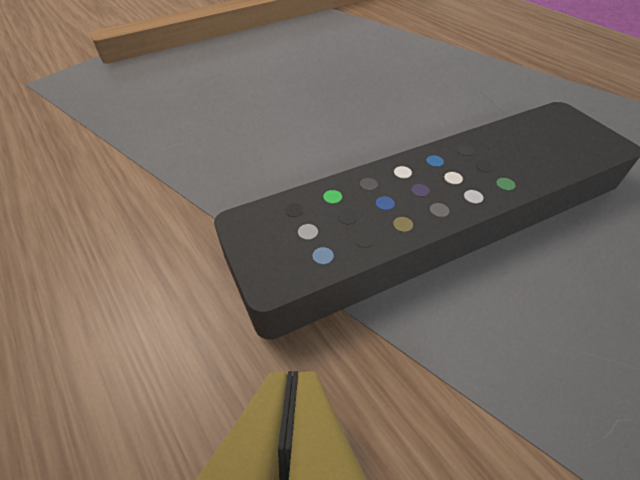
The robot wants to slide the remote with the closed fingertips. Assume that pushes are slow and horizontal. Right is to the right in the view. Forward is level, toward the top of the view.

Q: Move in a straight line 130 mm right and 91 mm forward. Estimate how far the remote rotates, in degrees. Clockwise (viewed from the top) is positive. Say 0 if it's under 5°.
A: 0
